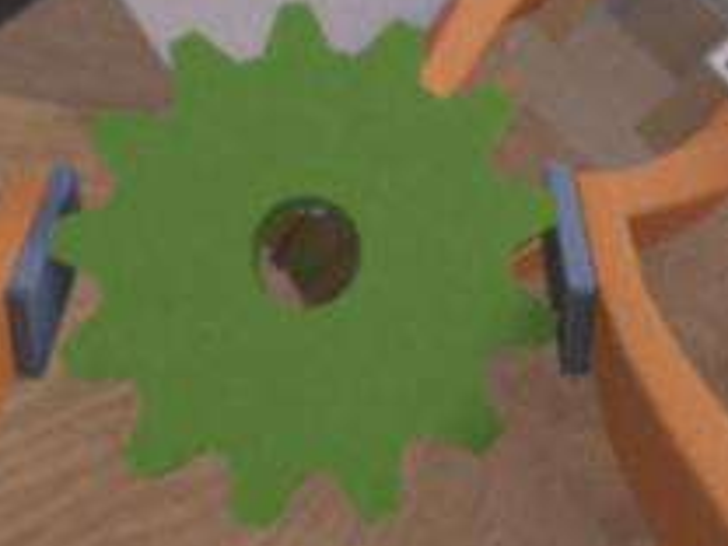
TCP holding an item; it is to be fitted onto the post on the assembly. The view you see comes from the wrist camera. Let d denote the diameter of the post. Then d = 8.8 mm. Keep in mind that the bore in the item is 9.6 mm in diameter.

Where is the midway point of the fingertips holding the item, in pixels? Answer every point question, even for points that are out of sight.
(312, 204)
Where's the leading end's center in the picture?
(312, 261)
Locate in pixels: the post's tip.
(331, 258)
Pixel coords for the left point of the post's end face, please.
(285, 258)
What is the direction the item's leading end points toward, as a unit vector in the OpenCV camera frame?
[-0.01, 0.31, 0.95]
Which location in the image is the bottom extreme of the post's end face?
(330, 306)
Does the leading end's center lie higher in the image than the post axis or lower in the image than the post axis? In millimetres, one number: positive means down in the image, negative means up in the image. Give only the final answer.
0.5
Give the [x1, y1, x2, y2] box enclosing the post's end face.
[285, 211, 378, 306]
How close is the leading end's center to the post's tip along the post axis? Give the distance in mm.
Can't tell exactly from nearly end-on: about 0 to 11 mm. A look from the side would settle it.
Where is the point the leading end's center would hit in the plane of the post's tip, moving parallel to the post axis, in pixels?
(314, 264)
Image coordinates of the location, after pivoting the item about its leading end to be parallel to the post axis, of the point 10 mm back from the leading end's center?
(306, 250)
